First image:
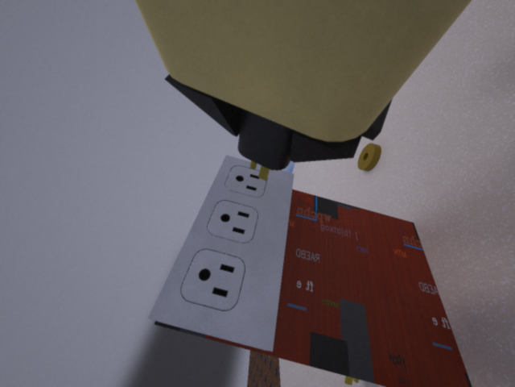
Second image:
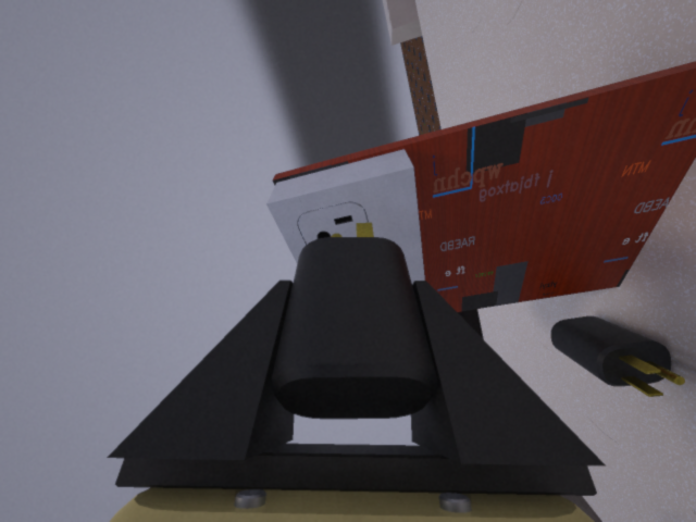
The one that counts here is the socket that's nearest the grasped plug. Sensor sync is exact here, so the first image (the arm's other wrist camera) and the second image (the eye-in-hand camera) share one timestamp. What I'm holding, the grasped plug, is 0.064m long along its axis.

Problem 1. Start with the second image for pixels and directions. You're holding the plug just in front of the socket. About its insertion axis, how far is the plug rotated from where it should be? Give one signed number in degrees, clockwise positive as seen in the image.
+14°
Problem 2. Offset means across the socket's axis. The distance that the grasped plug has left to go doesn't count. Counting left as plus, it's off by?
-6.4 mm
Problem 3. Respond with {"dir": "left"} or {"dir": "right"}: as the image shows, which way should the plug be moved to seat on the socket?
{"dir": "left"}
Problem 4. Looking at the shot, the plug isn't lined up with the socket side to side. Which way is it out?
Right
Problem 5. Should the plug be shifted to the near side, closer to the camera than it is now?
No
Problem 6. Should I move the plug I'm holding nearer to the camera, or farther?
I should move it farther.
